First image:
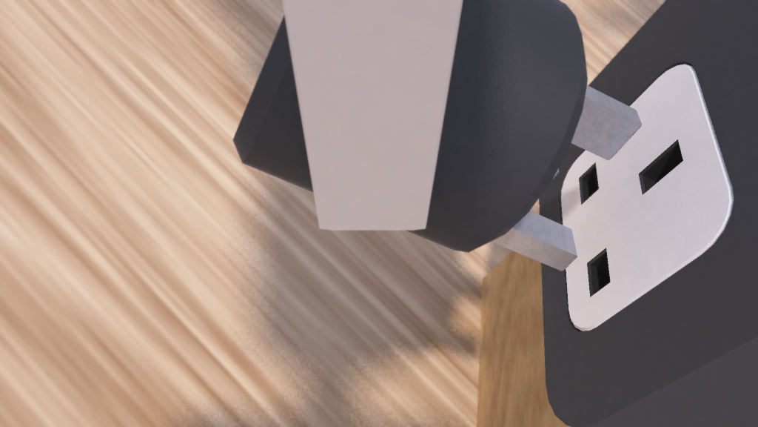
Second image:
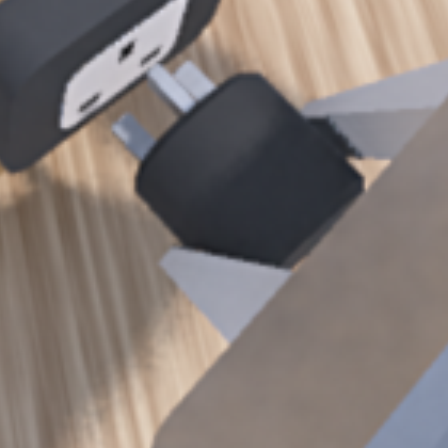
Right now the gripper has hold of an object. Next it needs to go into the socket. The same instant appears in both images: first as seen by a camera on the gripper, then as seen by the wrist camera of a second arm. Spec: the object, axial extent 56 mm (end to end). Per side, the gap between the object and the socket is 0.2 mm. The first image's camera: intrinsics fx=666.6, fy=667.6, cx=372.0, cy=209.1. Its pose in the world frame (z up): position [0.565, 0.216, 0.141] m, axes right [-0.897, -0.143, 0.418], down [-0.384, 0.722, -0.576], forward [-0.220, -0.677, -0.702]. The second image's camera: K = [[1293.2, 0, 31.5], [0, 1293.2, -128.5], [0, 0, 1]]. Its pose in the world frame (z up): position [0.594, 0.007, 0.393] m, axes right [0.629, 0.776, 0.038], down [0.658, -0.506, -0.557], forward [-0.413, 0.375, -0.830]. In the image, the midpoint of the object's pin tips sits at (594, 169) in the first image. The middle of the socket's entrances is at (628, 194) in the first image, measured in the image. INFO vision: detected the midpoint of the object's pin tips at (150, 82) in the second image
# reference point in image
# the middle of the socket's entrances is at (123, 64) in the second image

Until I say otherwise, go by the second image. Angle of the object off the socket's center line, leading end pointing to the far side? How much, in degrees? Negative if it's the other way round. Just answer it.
0
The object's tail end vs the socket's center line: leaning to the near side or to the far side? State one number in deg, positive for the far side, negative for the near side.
0
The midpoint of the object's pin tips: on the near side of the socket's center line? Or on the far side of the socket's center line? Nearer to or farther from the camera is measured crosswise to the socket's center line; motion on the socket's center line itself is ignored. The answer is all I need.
Near side
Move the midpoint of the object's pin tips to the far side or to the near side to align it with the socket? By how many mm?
Far side, 1.8 mm
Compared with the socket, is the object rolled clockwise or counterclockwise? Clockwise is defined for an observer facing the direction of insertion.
Counterclockwise
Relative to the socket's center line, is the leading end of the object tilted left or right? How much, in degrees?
Left, 1°
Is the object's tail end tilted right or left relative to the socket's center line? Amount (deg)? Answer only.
Right, 1°
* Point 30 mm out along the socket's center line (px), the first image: (479, 123)
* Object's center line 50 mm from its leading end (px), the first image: (320, 40)
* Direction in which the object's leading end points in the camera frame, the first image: [0.90, 0.37, 0.23]
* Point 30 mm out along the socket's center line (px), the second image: (201, 148)
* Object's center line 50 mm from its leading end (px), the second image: (288, 228)
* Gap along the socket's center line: 9.1 mm
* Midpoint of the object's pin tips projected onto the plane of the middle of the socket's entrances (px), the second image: (127, 57)
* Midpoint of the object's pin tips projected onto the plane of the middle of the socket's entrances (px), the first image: (638, 190)
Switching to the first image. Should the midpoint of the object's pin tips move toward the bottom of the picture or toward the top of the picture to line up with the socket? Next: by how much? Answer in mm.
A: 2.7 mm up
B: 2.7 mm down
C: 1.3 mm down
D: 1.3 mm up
C
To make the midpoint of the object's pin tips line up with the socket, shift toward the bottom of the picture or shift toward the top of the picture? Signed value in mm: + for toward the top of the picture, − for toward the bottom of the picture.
-1.3
